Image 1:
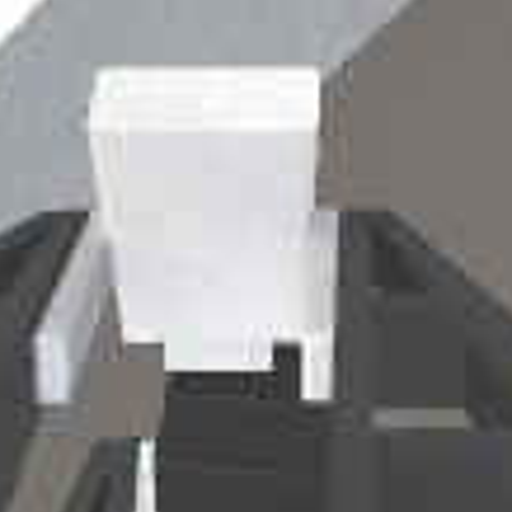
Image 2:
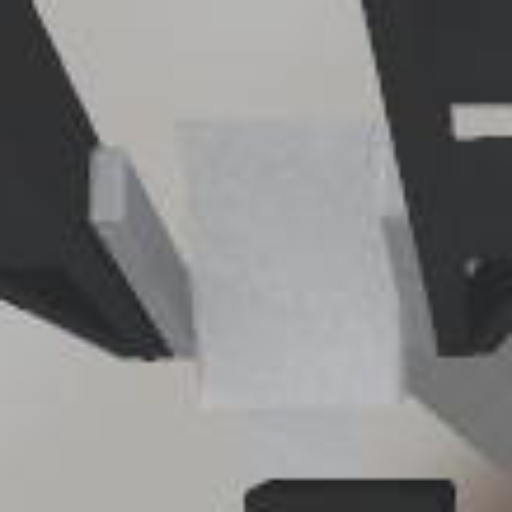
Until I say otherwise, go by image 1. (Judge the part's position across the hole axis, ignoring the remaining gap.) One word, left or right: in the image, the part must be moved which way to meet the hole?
right

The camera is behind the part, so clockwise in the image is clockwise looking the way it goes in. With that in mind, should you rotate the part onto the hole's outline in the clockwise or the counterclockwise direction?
Rotate it in the clockwise direction.

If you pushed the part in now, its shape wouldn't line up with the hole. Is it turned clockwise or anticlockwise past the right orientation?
It's turned anticlockwise past it.

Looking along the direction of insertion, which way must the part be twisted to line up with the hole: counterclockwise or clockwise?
clockwise
